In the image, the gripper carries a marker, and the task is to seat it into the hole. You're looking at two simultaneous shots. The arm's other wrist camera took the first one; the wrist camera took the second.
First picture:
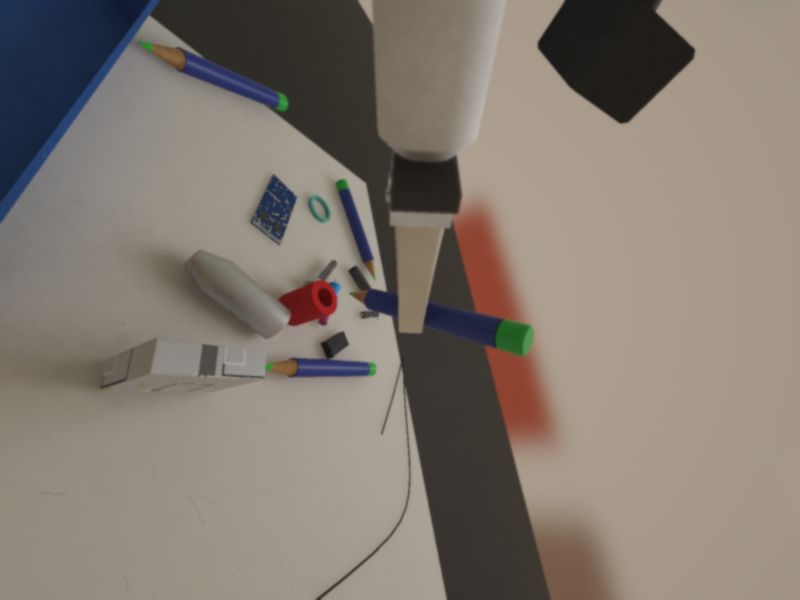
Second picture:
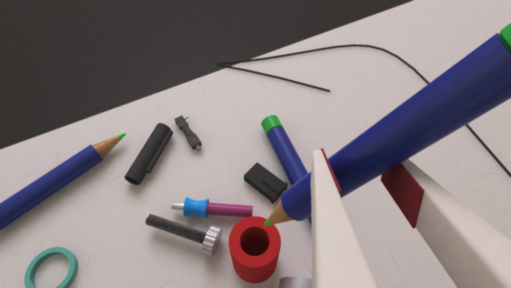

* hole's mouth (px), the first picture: (325, 297)
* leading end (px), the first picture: (349, 293)
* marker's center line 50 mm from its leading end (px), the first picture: (397, 306)
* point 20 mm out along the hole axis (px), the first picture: (344, 290)
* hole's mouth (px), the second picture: (254, 240)
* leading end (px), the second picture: (265, 224)
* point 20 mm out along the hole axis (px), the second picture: (254, 228)
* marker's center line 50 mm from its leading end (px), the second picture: (331, 180)
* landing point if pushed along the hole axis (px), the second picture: (264, 240)
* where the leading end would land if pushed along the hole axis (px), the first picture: (324, 302)
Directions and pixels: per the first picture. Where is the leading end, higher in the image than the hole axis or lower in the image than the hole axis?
lower
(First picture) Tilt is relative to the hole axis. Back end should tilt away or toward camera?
away
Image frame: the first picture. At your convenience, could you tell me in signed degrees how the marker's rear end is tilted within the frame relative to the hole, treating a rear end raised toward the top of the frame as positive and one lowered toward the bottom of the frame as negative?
-21°
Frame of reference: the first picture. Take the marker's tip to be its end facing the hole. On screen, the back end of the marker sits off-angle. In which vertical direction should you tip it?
Up
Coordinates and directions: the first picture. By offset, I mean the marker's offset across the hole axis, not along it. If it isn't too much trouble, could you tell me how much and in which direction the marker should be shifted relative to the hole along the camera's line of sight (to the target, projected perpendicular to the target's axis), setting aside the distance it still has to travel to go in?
4.1 mm away from the camera
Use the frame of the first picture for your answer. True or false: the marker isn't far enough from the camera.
True
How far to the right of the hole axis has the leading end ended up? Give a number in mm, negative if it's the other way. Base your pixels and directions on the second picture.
5.5
